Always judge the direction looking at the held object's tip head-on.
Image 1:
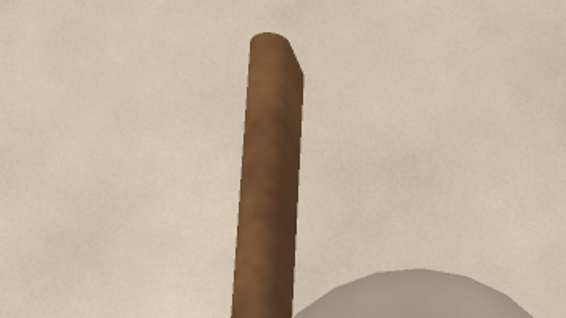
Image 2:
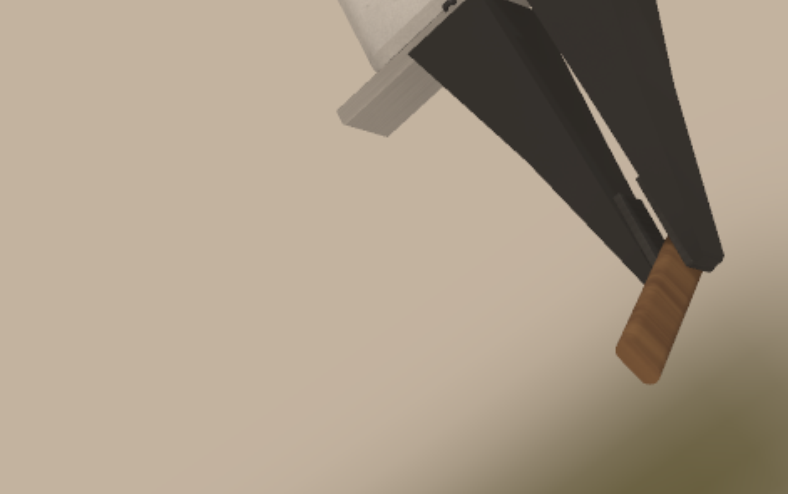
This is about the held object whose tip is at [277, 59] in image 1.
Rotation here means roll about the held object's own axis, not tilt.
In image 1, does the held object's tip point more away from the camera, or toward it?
away
